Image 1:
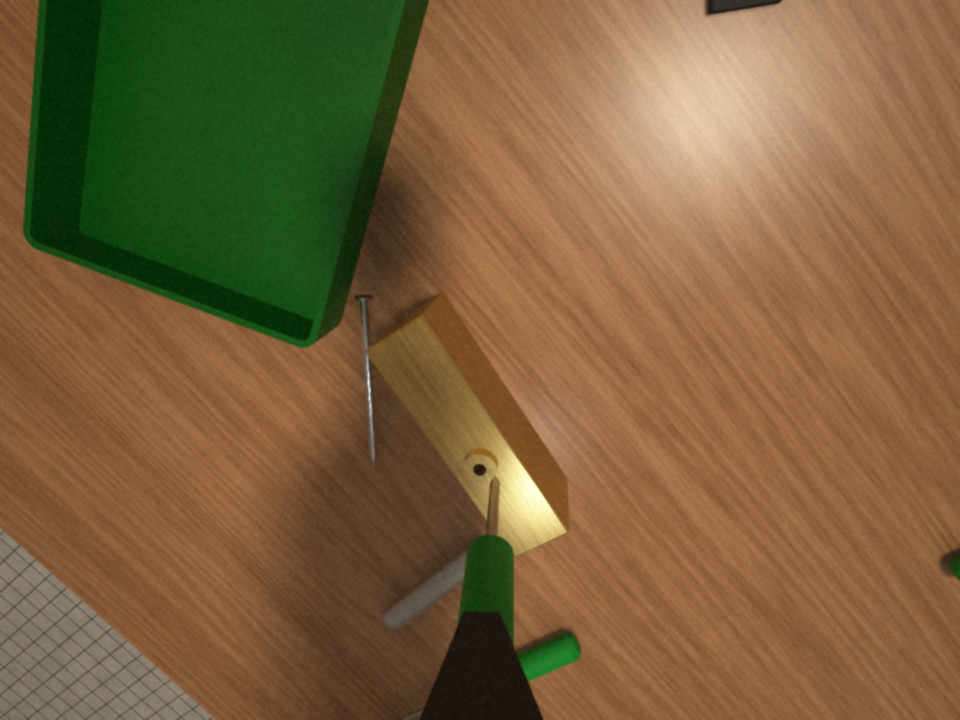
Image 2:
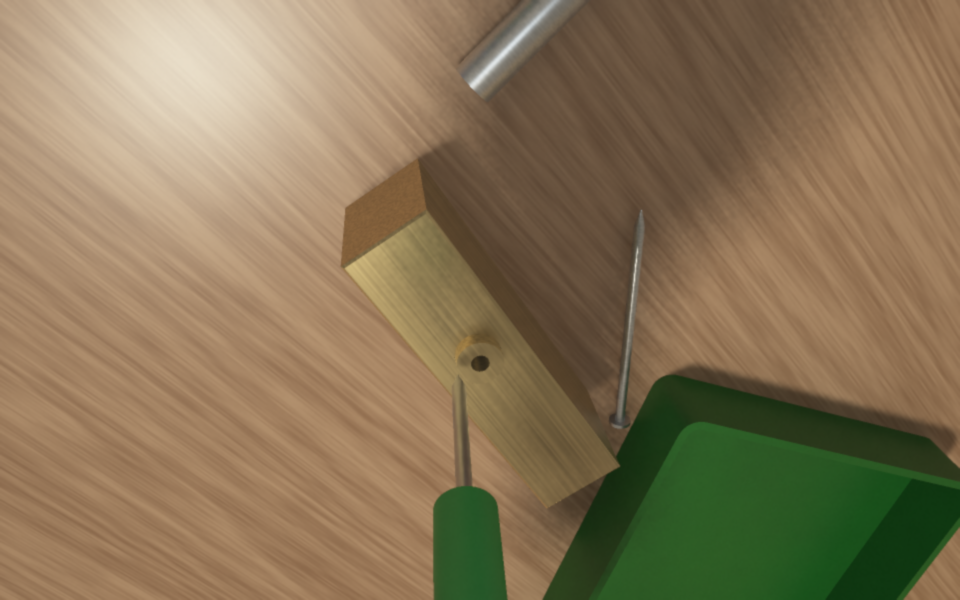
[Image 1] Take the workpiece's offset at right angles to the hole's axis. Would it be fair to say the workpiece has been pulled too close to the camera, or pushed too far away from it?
pulled
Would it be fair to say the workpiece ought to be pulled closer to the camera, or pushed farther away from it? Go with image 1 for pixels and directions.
pushed
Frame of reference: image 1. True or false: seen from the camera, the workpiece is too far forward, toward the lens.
True
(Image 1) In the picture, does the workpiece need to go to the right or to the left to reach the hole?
It needs to go to the left.
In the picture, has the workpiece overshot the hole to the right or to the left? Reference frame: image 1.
It has overshot to the right.
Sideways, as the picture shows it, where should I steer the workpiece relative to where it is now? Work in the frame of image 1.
Further left
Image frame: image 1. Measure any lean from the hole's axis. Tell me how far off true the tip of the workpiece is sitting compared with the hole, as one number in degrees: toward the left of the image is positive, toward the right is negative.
3°
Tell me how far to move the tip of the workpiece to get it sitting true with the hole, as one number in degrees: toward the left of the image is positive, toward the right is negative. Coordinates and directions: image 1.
-3°
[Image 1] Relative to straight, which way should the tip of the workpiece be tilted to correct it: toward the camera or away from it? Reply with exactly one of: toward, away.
toward
